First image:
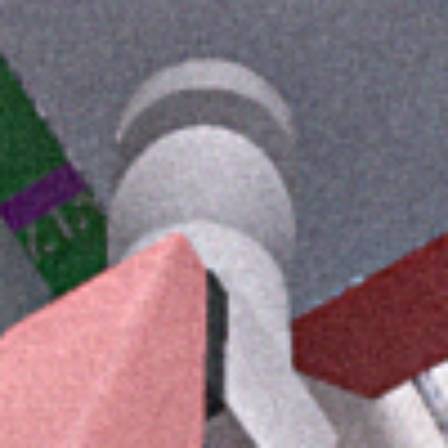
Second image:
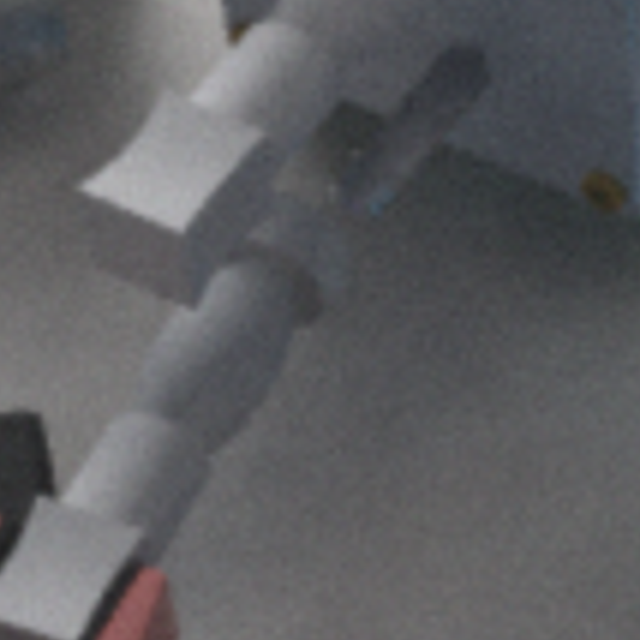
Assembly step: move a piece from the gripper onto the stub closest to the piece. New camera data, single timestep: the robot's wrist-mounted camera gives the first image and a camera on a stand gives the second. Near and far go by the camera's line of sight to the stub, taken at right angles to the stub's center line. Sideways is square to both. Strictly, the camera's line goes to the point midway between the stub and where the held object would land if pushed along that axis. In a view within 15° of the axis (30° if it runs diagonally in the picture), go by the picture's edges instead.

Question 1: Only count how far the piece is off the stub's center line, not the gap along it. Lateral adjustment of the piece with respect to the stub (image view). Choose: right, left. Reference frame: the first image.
Right

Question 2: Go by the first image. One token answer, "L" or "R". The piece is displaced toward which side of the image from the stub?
L

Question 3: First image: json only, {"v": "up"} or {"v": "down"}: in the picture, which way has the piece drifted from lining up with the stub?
{"v": "up"}

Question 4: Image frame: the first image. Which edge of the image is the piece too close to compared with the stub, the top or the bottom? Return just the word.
top

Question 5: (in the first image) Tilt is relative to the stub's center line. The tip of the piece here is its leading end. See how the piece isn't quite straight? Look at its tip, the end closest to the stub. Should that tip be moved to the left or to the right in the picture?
Right

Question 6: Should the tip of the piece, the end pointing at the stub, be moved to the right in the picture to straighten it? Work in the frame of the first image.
Yes

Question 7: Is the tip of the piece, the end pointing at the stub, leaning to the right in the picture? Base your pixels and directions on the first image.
No

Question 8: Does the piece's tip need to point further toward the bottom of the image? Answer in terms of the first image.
Yes

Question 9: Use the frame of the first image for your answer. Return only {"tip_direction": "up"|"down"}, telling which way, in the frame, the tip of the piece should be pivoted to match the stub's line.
{"tip_direction": "down"}
